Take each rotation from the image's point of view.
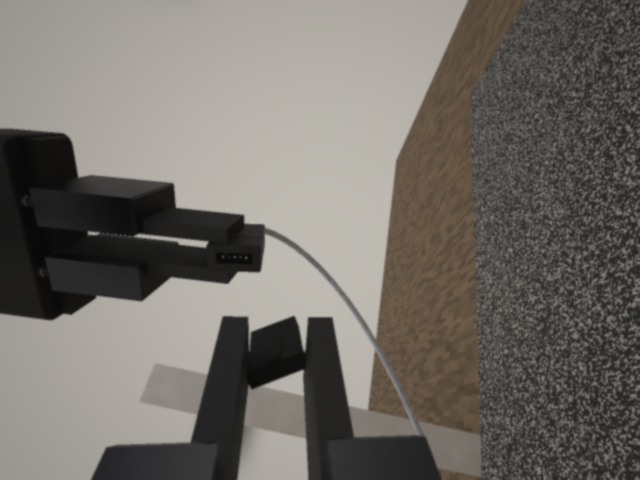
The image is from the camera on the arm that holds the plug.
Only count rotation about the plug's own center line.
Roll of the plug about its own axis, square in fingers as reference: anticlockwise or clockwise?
anticlockwise
